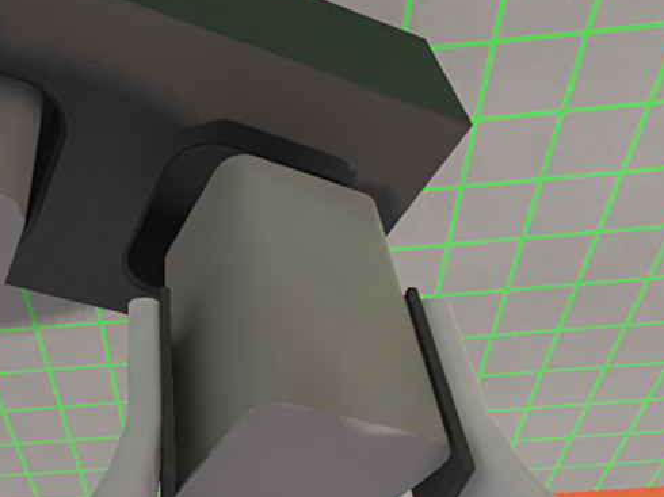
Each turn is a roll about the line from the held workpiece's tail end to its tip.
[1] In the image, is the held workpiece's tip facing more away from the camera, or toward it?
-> away

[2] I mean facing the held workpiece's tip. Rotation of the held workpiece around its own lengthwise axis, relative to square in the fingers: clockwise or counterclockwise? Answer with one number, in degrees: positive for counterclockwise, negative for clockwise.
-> 22
